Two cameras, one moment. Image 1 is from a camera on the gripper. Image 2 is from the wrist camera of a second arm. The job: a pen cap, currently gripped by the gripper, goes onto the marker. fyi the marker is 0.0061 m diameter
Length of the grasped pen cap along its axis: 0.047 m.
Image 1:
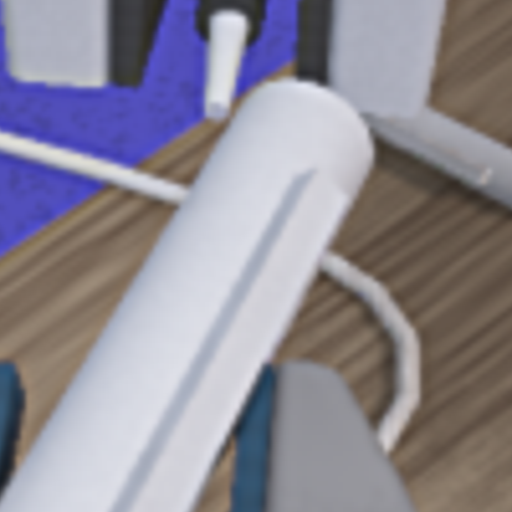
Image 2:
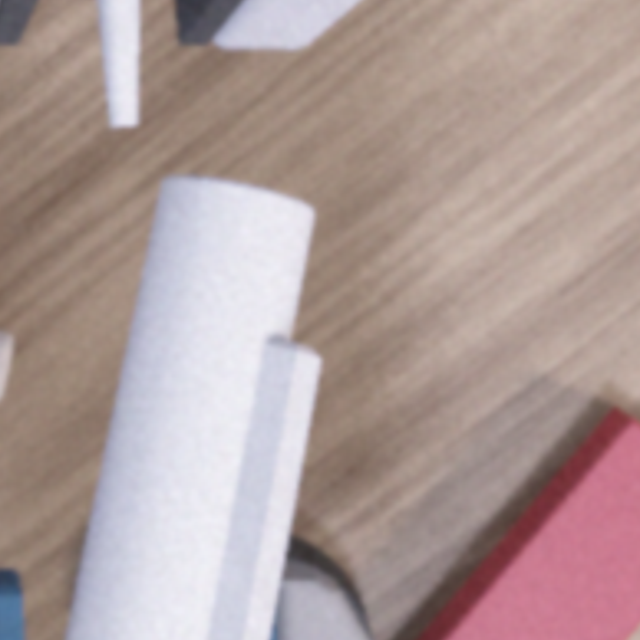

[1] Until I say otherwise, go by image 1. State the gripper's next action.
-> Swing the pen cap's rear end 16° to the right and 4° away from the viewer, pivoting on its leading end. Move the pen cap 6.9 mm to the left and 3.8 mm away from the viewer. Then push it straight on.
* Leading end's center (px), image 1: (306,135)
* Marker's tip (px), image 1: (216,111)
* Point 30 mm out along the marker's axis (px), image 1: (171,431)
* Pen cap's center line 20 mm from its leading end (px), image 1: (204,318)
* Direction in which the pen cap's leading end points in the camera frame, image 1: [0.26, -0.61, 0.74]
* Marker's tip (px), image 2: (123,125)
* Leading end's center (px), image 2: (237,193)
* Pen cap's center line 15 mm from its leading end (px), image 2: (194,408)
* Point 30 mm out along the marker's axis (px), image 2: (142,552)
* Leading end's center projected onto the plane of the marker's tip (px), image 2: (233,120)
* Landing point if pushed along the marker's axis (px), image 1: (311,87)
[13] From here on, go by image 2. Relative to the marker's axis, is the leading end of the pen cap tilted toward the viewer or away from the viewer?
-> Away
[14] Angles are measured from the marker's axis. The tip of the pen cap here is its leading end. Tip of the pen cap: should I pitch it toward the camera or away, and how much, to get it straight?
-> Toward, 9°
